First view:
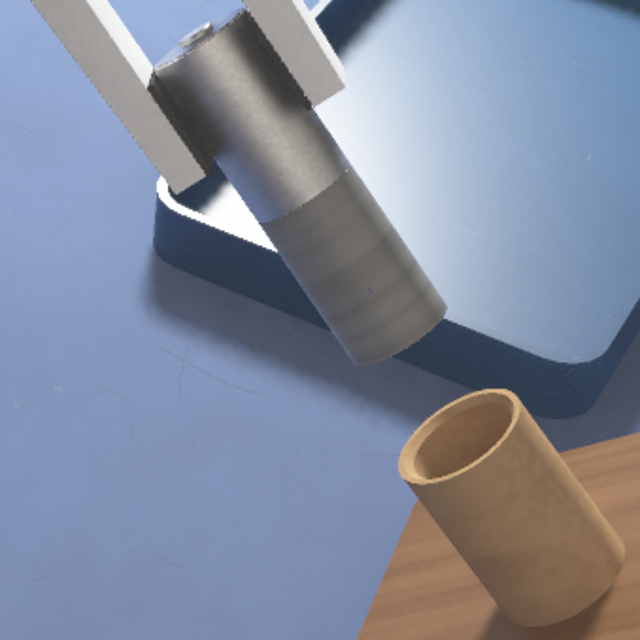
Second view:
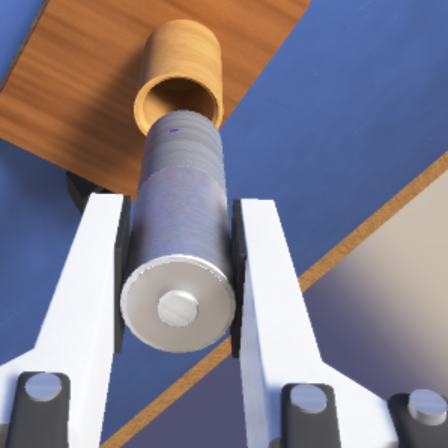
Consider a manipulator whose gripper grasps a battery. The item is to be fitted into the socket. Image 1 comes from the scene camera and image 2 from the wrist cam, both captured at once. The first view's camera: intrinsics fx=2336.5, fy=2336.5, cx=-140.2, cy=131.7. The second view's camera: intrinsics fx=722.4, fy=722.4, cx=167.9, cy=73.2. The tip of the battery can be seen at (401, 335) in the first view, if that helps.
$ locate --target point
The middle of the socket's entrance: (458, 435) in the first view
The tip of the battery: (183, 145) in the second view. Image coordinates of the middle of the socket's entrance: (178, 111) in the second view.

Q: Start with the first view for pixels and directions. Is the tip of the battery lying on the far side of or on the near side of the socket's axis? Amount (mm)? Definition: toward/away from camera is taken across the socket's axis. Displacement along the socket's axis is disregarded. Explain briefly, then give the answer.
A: The first view: tip at (401, 335), socket at (458, 435)
The second view: tip at (183, 145), socket at (178, 111)
Let g be the gap along the axis, d the offset away from the first view's camera, and s the offset to the right in the first view
s ≈ 2.5 mm
In the first view it looks 21.5 mm out along the axis: 0.89 g + 0.46 d = 21.5
In the second view it looks 9.1 mm out along the axis: 0.52 g - 0.84 d - 0.15 s = 9.1
Solving: g = 22.7 mm, d = 2.8 mm
Answer: far side, 2.8 mm
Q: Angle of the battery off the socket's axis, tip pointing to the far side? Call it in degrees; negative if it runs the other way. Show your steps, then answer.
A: If it were straight, the battery would be seen about 65° from end-on
It's seen about 75° from end-on
Its rear end leans 75 - 65 = 10° to the far side, so its tip points to the near side
Answer: -10
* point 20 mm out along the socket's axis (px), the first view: (401, 358)
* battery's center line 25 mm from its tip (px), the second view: (181, 189)
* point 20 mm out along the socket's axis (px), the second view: (175, 149)
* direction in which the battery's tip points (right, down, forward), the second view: [0.03, -0.32, 0.95]
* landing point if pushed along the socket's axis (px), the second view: (185, 103)
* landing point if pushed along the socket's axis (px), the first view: (465, 422)
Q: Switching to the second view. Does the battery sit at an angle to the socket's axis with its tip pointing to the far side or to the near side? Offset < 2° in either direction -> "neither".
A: far side
